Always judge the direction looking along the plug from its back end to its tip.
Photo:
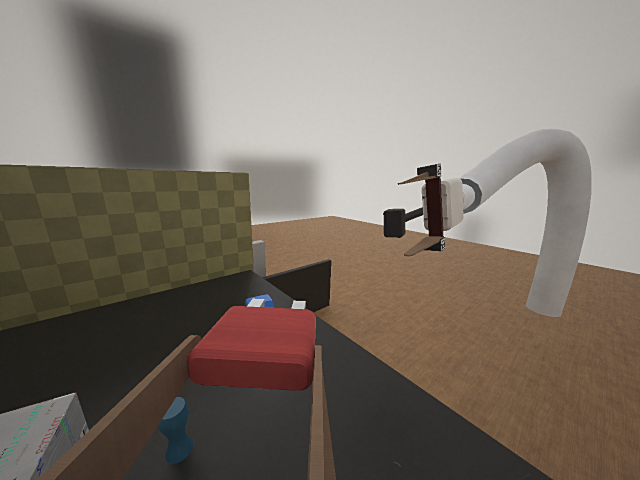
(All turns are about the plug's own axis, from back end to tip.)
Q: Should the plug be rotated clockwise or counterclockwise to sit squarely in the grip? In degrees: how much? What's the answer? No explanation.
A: 2° clockwise
